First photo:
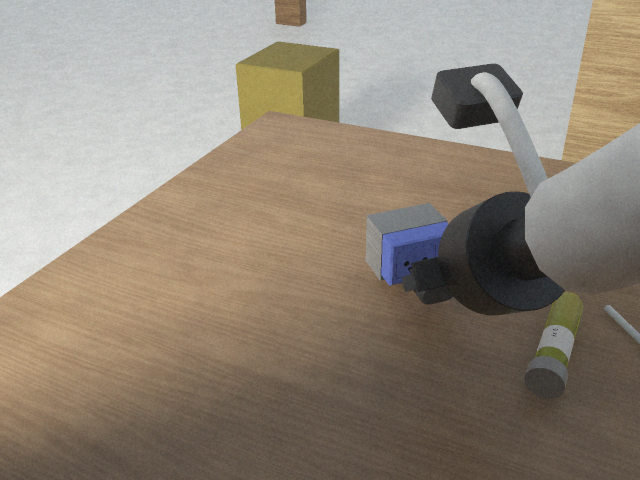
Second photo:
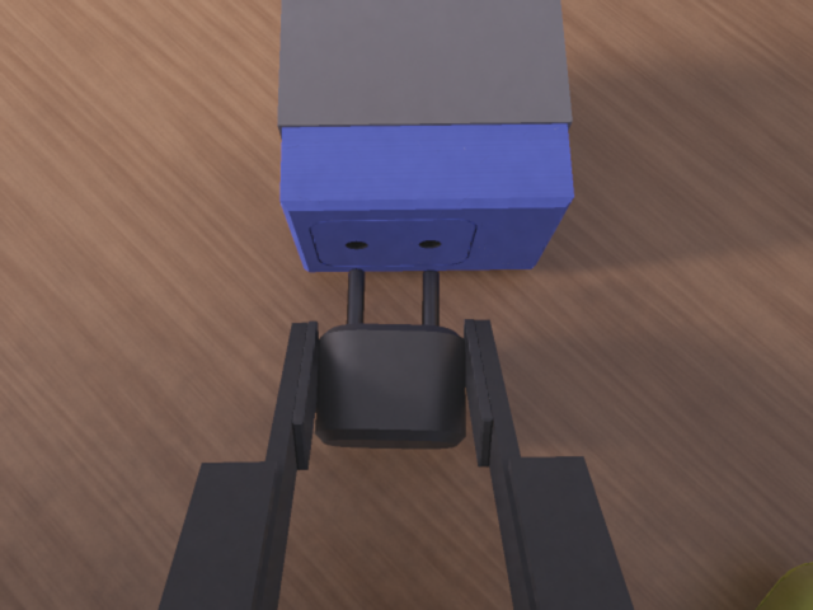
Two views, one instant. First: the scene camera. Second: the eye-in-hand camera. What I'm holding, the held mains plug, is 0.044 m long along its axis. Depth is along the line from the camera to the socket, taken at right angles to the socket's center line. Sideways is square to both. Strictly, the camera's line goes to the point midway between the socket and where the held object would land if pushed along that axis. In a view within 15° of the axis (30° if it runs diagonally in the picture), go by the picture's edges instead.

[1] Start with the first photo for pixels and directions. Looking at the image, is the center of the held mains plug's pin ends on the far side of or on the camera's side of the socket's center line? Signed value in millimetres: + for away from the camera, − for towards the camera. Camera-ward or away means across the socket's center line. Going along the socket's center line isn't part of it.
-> 1

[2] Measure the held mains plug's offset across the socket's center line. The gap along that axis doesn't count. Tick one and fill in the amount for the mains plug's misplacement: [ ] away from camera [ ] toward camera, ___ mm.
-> Away from camera, 1 mm

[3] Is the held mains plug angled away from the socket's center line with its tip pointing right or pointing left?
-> Right

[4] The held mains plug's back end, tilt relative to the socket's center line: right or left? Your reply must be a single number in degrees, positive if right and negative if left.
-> -2

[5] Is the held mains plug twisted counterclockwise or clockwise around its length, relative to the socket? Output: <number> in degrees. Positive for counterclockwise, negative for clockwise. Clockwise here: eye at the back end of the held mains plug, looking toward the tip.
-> 0

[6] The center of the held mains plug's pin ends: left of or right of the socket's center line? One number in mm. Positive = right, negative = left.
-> -1

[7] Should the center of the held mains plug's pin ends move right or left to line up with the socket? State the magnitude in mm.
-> Right, 1 mm
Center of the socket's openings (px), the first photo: (415, 261)
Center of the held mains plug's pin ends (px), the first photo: (419, 266)
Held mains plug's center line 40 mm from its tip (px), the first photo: (438, 290)
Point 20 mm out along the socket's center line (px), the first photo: (425, 273)
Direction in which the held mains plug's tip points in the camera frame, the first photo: [-0.30, -0.51, 0.81]
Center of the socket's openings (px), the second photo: (393, 244)
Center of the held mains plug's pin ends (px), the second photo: (393, 271)
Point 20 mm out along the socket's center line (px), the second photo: (394, 319)
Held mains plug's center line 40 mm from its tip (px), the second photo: (390, 428)
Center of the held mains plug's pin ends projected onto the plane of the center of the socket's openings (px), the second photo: (393, 246)
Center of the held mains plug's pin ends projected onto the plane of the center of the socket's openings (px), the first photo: (415, 262)
